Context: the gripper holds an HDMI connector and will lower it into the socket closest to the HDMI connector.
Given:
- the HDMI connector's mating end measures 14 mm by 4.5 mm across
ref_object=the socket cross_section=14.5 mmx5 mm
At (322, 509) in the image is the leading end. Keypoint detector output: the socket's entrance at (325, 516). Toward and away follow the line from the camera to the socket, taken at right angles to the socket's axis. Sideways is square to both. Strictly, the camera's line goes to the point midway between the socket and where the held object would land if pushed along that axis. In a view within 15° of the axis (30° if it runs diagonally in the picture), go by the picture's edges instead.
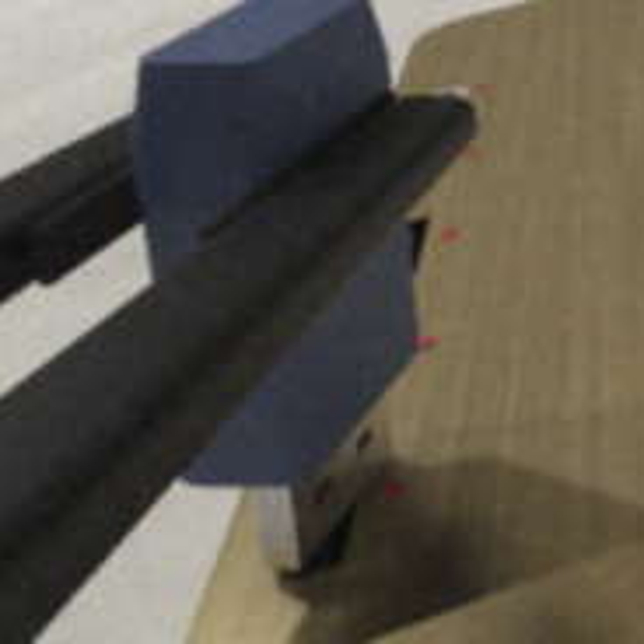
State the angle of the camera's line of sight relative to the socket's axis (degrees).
59

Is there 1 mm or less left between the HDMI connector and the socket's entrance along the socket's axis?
yes

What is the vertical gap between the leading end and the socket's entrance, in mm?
1

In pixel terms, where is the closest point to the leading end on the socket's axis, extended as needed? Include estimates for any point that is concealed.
(322, 507)

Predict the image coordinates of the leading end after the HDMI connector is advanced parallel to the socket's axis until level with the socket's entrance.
(325, 517)

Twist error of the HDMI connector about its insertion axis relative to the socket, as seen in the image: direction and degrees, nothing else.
clockwise 20°

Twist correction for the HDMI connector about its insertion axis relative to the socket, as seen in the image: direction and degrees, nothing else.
counterclockwise 20°

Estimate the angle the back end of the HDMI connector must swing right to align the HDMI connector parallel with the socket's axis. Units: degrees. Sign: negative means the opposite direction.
-9
